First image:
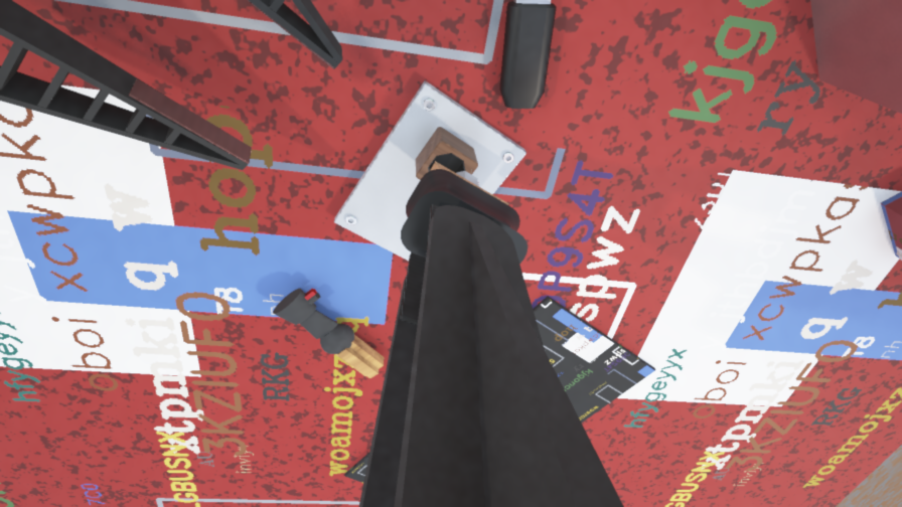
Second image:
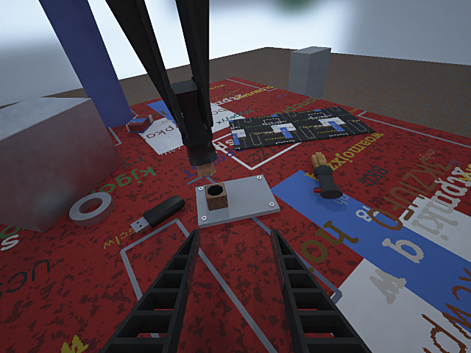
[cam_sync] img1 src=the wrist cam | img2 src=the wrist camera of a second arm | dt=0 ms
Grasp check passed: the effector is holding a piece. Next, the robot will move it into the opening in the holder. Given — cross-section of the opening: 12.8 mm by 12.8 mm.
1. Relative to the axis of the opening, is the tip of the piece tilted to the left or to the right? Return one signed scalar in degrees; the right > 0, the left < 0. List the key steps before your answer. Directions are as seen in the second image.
Tip at [206, 172]
50 mm back along its center line: [192, 118]
If it were straight, that would be at [194, 114]
The difference has a component of 3.1 px to the left
At about 1.52 px/mm, that's 3.1 / 1.52 = 2.0 mm
Its rear end leans asin(2.0 / 50) = 2° that way, so its tip points to the right
Answer: 2
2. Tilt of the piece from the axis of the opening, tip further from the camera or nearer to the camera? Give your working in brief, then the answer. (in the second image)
Tip at [206, 172]
50 mm back along its center line: [192, 118]
If it were straight, that would be at [194, 114]
The difference has a component of 3.2 px nearer to the camera
At about 0.58 px/mm, that's 3.2 / 0.58 = 5.5 mm
Its rear end leans asin(5.5 / 50) = 6° that way, so its tip points further from the camera
Answer: Further
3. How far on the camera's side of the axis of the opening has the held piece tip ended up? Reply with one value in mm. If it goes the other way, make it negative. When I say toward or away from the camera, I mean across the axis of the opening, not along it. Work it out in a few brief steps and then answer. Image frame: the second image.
The second image: tip at [206, 172], opening at [215, 190]
The first image: tip at [461, 188], opening at [447, 171]
Let g be the gap along the axis, d the offset away from the second image's camera, and s the offset to the right in the second image
s ≈ -4.2 mm
In the second image it looks 15.6 mm out along the axis: 0.75 g + 0.67 d + 0.01 s = 15.6
In the first image it looks 4.1 mm across the axis (right is positive): 0.74 d - 0.67 s = 4.1
Solving: g = 19.3 mm, d = 1.7 mm
Answer: -1.7
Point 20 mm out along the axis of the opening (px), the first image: [450, 195]
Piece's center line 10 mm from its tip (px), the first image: [462, 199]
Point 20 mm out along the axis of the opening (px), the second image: [211, 172]
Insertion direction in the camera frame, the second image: [0.07, 0.78, 0.63]
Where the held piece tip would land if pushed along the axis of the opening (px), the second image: [210, 189]
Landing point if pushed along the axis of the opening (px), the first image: [457, 164]
